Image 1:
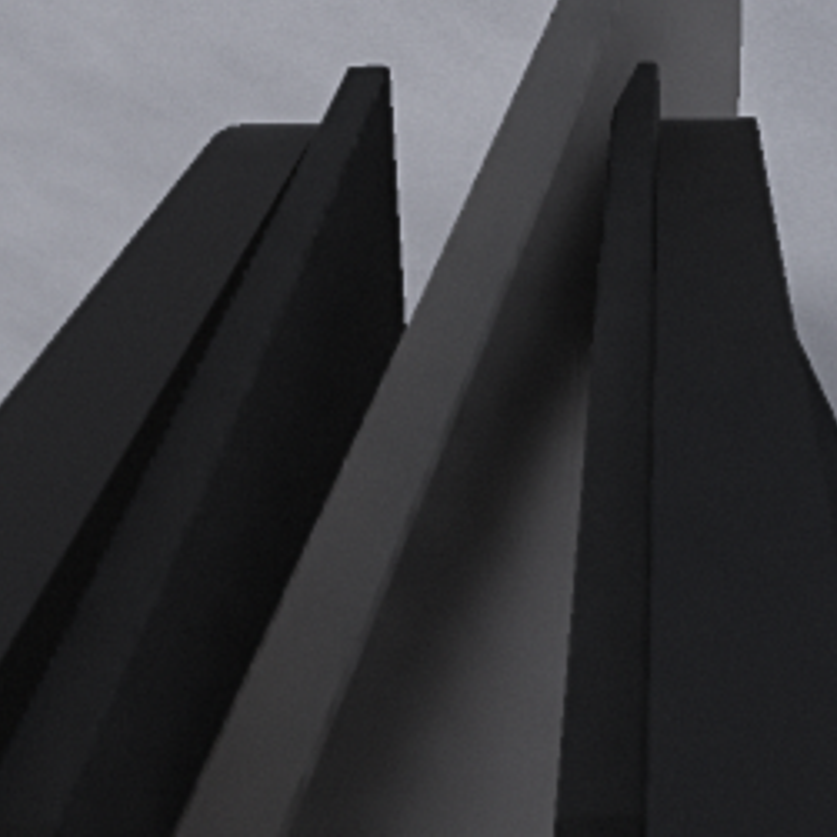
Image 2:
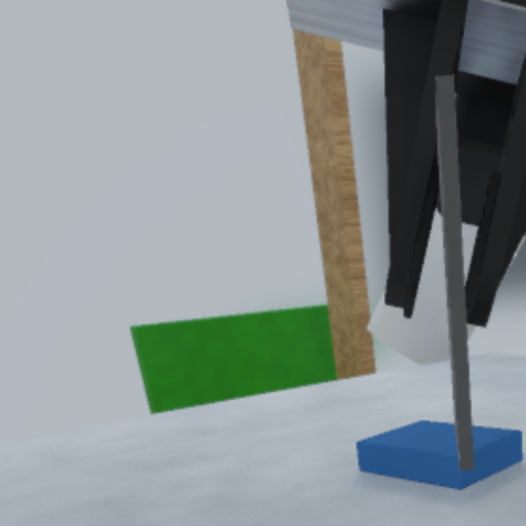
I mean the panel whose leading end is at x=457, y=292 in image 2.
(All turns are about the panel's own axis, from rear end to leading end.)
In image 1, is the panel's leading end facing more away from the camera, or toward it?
Away

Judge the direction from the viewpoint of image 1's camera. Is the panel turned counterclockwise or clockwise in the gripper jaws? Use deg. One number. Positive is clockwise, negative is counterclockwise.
17

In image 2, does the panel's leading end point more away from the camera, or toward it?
Toward

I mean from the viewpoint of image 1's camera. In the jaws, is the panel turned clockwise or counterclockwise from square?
Clockwise

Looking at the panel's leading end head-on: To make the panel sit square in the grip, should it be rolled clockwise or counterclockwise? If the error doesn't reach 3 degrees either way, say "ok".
Clockwise
